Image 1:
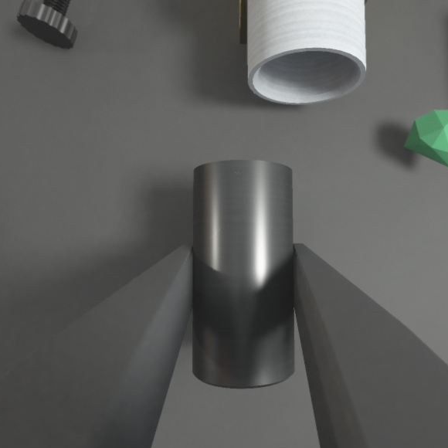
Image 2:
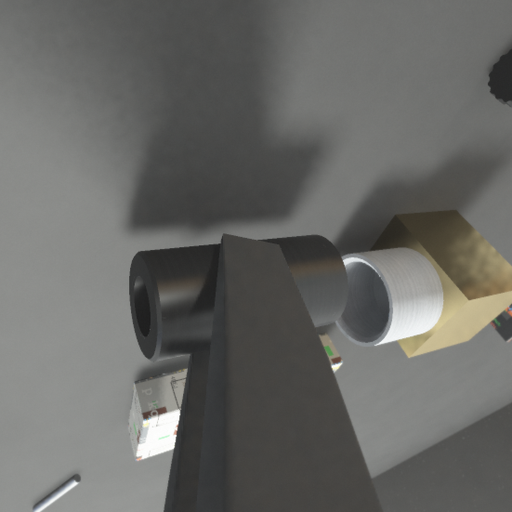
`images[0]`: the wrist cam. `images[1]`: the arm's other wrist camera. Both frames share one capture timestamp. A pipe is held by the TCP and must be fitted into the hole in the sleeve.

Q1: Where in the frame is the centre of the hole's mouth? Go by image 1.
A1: (305, 80)

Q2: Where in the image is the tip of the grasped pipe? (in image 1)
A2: (243, 172)

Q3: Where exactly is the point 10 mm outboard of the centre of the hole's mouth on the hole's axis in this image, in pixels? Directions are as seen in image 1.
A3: (306, 109)

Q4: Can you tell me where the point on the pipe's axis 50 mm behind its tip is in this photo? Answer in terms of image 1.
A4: (243, 329)

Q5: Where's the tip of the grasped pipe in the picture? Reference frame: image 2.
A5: (317, 279)

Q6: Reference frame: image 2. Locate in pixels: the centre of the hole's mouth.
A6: (357, 299)

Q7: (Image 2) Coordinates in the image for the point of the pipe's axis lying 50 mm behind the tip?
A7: (184, 299)

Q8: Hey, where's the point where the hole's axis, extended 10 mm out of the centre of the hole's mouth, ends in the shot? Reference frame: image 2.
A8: (338, 303)

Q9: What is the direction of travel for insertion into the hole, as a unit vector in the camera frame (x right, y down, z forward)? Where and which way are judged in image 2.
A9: [0.89, -0.08, 0.45]

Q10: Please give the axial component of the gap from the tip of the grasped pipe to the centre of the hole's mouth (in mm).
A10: 32 mm

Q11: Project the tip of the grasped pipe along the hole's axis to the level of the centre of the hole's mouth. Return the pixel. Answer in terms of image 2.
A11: (383, 269)

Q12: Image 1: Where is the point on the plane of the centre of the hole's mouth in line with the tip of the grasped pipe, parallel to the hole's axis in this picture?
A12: (242, 77)

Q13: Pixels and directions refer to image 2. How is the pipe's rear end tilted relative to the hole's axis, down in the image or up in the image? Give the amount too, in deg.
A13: 0 degrees

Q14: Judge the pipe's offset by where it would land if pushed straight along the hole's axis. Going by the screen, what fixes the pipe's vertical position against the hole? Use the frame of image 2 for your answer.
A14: Bring it lower

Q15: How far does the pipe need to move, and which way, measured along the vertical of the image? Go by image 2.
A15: 10 mm toward the bottom

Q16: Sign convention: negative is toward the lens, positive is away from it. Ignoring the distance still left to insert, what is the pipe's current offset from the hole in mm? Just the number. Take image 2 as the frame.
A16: -19

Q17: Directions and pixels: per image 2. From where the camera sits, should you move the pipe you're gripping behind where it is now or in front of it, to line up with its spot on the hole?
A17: Behind
